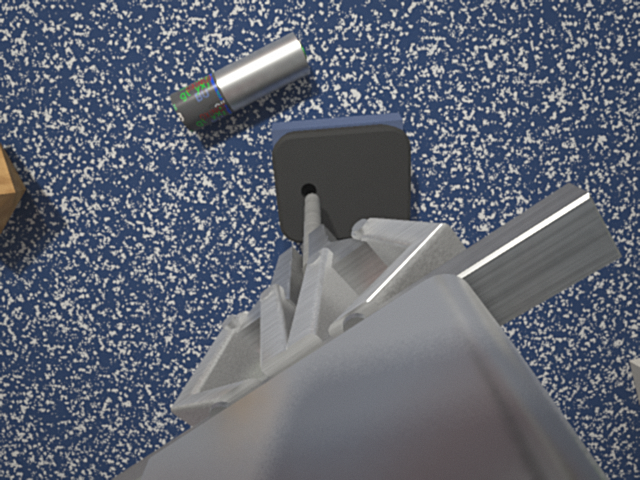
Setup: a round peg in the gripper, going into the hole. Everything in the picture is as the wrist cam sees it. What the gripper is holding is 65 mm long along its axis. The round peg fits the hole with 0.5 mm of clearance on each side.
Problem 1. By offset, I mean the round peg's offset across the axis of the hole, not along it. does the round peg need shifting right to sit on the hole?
no
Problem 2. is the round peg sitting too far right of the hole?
yes
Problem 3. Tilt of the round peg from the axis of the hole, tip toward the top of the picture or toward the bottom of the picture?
up
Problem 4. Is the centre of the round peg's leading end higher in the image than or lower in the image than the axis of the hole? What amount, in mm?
2.5 mm lower
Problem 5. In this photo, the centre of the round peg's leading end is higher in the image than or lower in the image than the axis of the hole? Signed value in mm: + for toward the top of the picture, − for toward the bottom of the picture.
-2.5
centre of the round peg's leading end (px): [312, 200]
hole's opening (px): [308, 191]
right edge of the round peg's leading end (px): [319, 200]
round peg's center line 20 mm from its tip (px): [312, 216]
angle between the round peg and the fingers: 0°
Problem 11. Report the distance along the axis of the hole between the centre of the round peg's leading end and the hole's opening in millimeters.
Unclear when looking along the axis: roughly 0 to 19 mm. A look from the side would help.
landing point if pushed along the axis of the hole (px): [312, 196]
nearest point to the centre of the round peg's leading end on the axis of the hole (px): [308, 195]
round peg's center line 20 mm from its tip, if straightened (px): [312, 211]
